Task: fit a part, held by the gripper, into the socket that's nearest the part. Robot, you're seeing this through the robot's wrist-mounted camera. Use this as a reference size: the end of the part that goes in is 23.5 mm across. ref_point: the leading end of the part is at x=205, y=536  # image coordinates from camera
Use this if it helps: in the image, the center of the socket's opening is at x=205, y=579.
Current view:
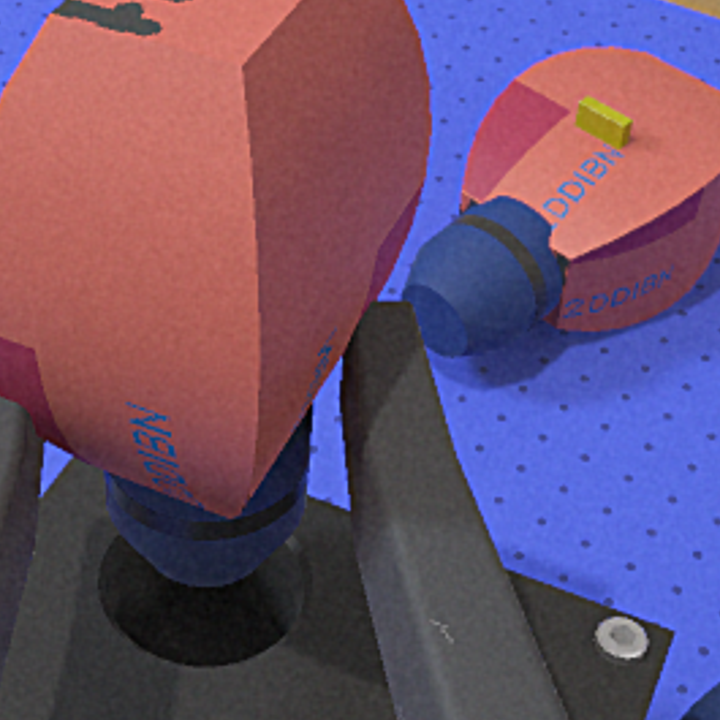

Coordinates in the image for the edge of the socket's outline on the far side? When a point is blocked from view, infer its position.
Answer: x=206, y=504

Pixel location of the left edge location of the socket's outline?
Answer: x=106, y=578

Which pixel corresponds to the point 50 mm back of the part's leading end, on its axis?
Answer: x=208, y=203

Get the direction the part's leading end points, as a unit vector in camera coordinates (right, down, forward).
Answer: [0.00, 0.72, 0.69]

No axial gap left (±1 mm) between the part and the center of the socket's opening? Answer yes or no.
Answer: No

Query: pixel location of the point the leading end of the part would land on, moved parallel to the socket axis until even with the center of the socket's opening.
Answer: x=205, y=583

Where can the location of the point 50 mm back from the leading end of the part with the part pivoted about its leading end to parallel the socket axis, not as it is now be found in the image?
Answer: x=208, y=203

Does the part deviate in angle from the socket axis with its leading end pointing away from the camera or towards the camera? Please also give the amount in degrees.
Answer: 0°

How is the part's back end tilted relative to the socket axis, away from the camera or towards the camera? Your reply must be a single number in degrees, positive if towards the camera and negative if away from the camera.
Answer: 0
